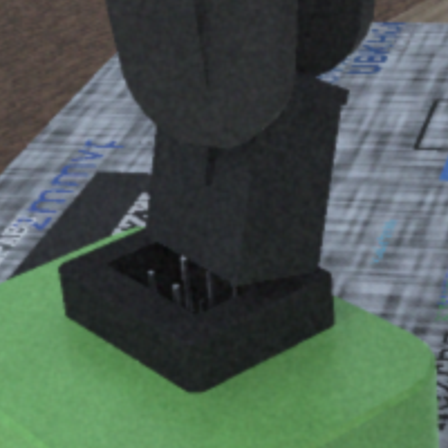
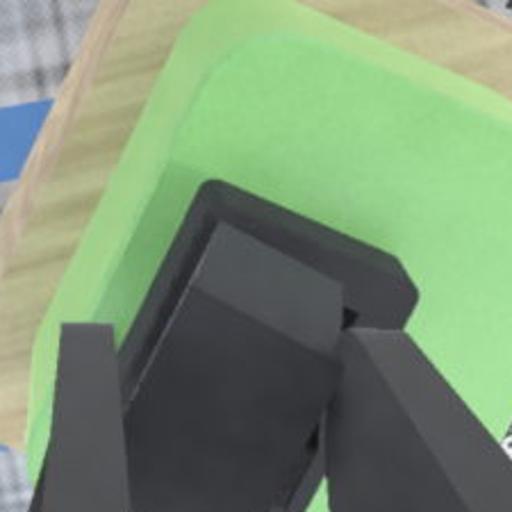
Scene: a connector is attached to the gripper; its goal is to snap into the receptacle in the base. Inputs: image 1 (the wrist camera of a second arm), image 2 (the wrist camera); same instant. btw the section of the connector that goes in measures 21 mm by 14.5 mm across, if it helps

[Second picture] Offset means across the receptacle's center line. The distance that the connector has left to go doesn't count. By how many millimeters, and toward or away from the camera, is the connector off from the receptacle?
6 mm toward the camera.
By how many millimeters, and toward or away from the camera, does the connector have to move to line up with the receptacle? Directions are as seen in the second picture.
6 mm away from the camera.
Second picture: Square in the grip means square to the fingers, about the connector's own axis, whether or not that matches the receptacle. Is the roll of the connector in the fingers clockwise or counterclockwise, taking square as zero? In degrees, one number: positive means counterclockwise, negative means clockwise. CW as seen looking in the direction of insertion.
-24
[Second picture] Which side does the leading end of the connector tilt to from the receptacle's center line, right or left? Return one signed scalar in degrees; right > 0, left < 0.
+10
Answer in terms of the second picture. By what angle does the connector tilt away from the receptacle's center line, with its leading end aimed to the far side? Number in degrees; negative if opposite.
+10
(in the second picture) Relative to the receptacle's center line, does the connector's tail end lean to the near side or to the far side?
Near side
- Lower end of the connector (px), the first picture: (230, 254)
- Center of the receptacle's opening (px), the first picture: (191, 269)
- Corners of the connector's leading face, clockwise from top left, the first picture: (144, 236), (224, 224), (318, 272), (236, 287)
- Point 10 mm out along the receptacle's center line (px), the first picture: (184, 205)
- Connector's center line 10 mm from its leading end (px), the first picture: (238, 186)
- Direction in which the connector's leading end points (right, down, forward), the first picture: [-0.11, 0.94, 0.32]
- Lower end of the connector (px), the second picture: (238, 334)
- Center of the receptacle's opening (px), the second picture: (256, 369)
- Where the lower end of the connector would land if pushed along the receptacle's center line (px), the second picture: (236, 326)
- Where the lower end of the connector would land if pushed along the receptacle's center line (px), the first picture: (231, 266)
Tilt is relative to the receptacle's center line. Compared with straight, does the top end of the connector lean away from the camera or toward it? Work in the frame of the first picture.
away
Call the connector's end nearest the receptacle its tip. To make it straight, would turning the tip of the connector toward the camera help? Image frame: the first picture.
No
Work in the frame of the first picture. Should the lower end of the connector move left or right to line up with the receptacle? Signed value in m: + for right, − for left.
-0.006
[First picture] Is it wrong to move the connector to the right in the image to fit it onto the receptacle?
Yes
